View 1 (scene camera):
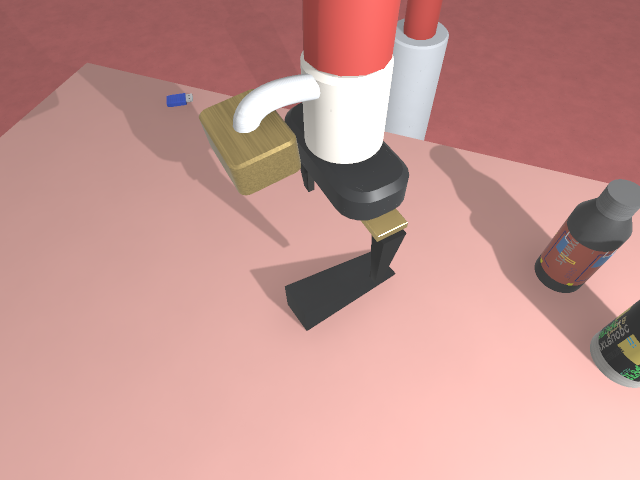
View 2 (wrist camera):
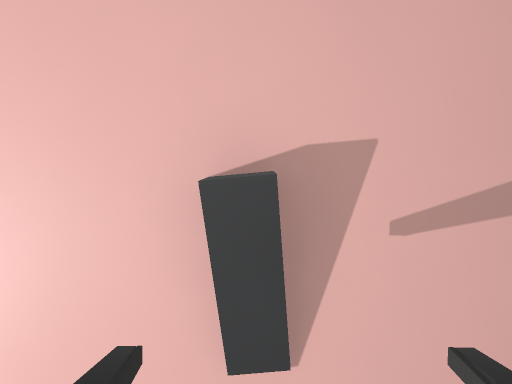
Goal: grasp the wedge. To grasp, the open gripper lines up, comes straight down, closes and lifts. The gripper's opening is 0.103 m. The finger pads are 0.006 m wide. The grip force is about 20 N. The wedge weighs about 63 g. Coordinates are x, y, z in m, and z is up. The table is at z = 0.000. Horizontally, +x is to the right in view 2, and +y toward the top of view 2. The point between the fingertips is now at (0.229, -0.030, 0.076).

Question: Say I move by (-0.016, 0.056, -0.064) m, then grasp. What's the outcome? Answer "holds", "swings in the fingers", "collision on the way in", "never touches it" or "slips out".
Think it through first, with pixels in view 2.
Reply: Open fingertips: (145, 177) and (356, 178)
Their height above the table: 0.012 m
Way in: clear.
The fingers overlap it by 0.024 m from their tips.
Width at the pads: 0.033 m
Once gripped, the pads press on it head-on.
Weight: about 63 g
Center of mass: (247, 251), 0.037 m horizontally from the middle of where it's gripped
The pads can hold that.
Answer: holds

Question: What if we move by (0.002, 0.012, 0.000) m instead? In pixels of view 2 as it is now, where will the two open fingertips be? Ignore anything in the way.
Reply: (147, 319) and (454, 320)

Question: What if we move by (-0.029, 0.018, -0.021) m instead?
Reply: (83, 281) and (349, 282)
